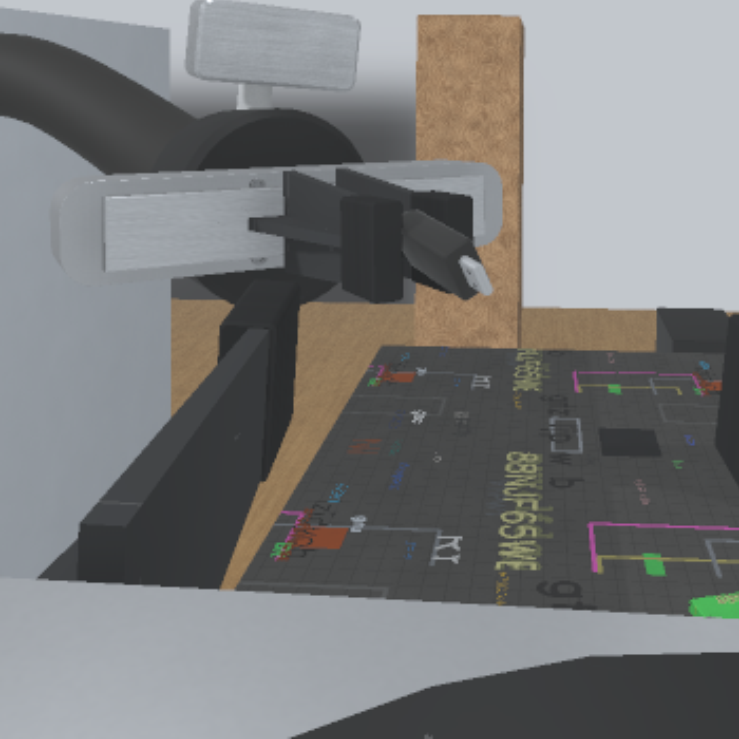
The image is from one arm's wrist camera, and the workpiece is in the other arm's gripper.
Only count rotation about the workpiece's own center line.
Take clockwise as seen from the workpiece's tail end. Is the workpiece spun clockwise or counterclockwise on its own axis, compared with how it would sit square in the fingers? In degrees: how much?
Clockwise, 29 degrees
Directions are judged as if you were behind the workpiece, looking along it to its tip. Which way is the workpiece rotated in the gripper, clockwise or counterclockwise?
Clockwise
